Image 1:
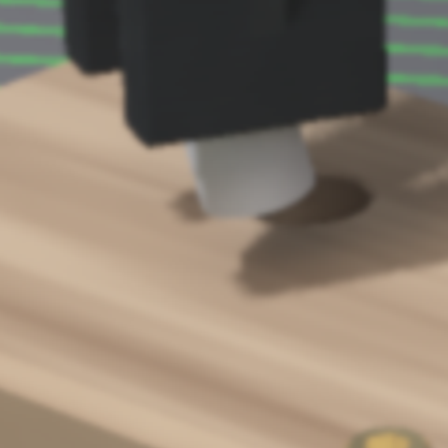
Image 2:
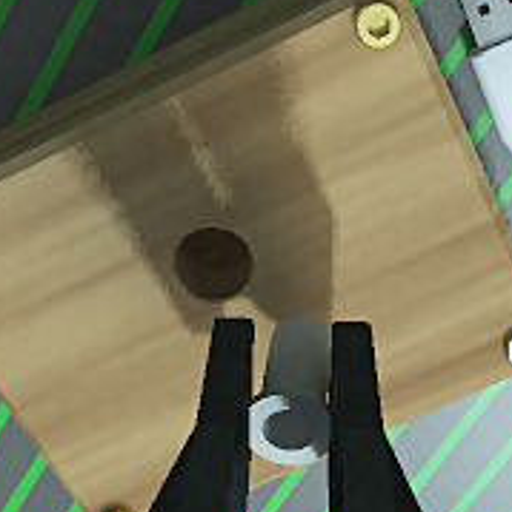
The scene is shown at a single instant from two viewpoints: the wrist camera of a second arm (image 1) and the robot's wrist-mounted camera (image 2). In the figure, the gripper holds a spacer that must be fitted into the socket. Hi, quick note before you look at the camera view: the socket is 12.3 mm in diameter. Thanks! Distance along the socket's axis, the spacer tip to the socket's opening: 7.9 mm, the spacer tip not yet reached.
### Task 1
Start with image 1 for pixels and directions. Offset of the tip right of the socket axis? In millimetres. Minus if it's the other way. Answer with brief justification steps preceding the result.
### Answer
Tip at [258, 192], socket at [304, 196]
Gap along the axis ≈ 7.9 mm
Pushed straight in, it lands at [261, 273]
Its miss has a component of 45.6 px left
Scale that way ≈ 11.27 px/mm
Offset = 45.6 / 11.27 = 4.0 mm
Answer: -4.0
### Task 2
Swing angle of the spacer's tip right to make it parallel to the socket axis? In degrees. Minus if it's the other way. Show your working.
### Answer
Tip at [258, 192]
10 mm back along its center line: [229, 88]
If it were straight, that would be at [255, 85]
The difference has a component of 25.9 px left
At about 12.0 px/mm, that's 25.9 / 12.0 = 2.2 mm
Its rear end leans asin(2.2 / 10) = 13° that way, so its tip points right
Answer: -13
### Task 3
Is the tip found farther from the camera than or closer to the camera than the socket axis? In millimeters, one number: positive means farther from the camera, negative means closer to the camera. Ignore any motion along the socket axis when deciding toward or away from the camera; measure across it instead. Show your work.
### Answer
Image 1: tip at [258, 192], socket at [304, 196]
Image 2: tip at [302, 342], socket at [213, 265]
Let g be the gap along the axis, d the offset away from image 1's camera, and s the offset to the right in image 1
s ≈ -4.0 mm
In image 1 it looks 0.5 mm out along the axis: 0.91 g + 0.41 d = 0.5
In image 2 it looks 15.7 mm across the axis (right is positive): -0.99 d + 0.14 s = 15.7
Solving: g = 7.9 mm, d = -16.4 mm
Answer: -16.4
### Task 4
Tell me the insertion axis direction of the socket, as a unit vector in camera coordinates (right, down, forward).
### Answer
[-0.06, 0.92, 0.38]
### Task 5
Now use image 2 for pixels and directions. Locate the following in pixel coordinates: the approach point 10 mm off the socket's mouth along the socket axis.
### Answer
[208, 289]
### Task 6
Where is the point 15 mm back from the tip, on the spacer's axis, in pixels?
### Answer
[293, 402]
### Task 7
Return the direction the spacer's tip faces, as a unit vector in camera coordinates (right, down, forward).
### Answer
[0.03, -0.64, 0.77]
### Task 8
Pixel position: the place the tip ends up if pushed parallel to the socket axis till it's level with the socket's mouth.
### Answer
[302, 322]
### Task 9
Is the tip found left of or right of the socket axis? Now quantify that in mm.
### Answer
15.0 mm right
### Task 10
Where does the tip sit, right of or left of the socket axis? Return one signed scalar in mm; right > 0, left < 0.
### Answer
+15.0
